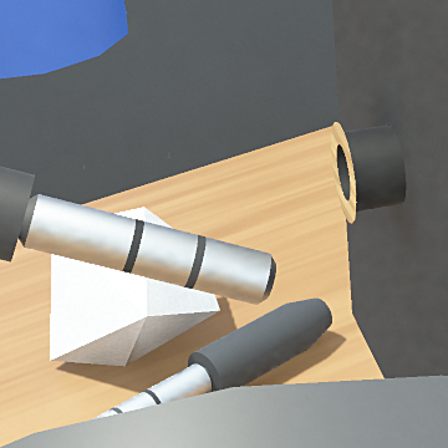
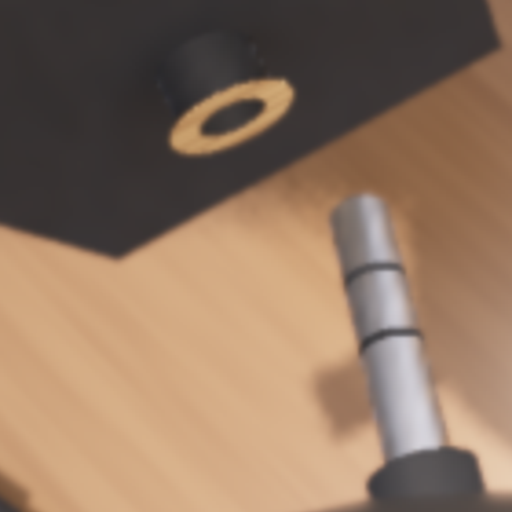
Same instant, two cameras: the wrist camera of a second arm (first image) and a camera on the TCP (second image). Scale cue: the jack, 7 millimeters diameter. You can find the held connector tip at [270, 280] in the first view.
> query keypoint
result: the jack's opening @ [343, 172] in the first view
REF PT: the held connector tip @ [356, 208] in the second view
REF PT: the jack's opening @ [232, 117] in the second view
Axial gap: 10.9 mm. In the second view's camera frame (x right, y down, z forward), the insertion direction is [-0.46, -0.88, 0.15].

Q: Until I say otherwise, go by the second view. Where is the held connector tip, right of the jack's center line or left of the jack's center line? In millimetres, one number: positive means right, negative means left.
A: 7
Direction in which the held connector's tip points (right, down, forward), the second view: [-0.24, -0.83, 0.50]
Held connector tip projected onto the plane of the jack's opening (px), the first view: [359, 265]
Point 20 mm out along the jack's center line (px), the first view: [180, 198]
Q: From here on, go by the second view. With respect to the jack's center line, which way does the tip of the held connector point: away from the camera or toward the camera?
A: Away
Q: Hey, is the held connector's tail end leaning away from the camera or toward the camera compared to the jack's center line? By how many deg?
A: 21° toward
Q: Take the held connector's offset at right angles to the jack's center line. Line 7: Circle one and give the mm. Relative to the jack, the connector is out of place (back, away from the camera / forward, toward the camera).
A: Back, away from the camera, 9 mm
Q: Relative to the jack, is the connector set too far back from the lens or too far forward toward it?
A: Too far back from the lens, 9 mm.
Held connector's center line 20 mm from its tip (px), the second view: [398, 376]
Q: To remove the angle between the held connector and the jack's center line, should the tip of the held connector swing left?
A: Yes
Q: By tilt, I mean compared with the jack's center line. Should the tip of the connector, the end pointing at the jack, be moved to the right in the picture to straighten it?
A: No
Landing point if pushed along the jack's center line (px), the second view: [310, 118]
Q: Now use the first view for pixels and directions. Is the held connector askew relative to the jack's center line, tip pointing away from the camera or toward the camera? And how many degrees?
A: 3° away
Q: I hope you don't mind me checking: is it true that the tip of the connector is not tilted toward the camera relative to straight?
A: Yes
